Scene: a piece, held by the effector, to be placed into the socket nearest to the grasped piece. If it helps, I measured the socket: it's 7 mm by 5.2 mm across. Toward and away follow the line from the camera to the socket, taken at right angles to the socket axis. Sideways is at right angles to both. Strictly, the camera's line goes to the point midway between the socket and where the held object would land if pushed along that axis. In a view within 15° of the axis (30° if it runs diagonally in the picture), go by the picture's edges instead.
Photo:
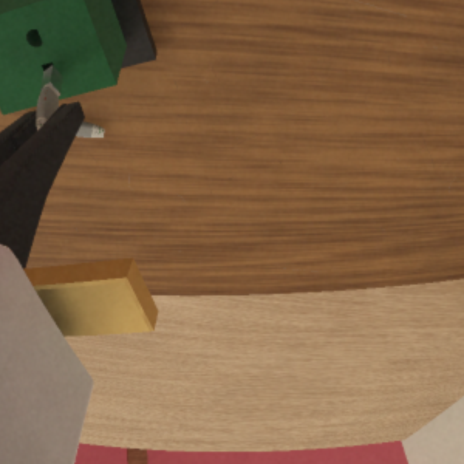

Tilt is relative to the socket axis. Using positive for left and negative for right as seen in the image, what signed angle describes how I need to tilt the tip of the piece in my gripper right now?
-7°

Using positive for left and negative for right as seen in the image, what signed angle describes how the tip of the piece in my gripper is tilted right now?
7°

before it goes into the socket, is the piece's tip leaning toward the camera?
no

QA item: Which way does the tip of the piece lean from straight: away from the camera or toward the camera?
The tip leans 7° away from the camera.

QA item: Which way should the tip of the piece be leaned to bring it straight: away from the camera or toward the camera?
The tip should be leaned 7° toward the camera.

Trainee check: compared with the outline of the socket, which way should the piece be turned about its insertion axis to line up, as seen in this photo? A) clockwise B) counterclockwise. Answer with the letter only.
A

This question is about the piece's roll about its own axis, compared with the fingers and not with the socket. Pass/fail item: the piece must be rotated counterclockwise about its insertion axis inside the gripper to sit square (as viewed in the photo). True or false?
False

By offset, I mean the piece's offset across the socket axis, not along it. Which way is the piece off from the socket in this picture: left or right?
right

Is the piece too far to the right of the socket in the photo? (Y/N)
Y
